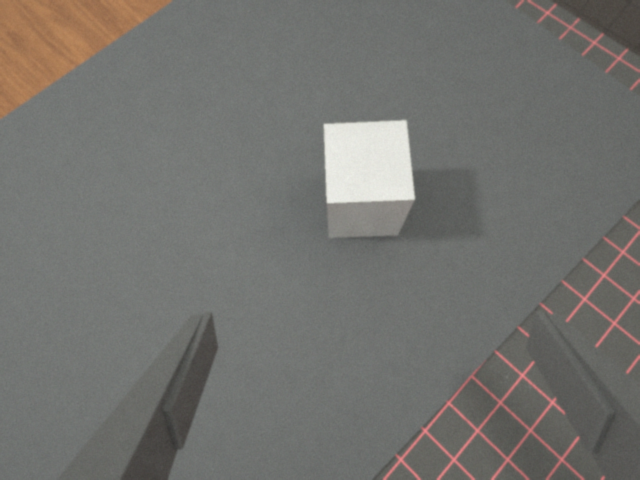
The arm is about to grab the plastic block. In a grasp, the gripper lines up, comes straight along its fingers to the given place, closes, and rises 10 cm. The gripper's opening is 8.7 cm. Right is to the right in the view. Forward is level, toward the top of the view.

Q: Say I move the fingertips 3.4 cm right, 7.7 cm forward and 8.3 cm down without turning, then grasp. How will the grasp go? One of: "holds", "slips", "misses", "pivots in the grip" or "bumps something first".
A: bumps something first

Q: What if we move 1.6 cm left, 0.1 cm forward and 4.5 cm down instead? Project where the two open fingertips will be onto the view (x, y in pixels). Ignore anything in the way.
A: [206, 336] and [432, 336]

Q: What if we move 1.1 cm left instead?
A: [177, 329] and [490, 329]

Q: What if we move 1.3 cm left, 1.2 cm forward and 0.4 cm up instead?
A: [169, 286] and [480, 285]
